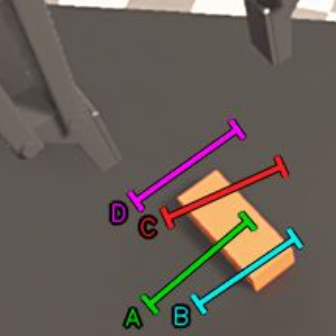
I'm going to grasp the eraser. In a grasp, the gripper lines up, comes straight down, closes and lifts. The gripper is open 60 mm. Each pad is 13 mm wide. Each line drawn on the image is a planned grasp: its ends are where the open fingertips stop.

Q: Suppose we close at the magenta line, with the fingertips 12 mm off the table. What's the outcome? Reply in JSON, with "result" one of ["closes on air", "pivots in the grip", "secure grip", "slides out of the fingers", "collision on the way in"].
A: {"result": "closes on air"}
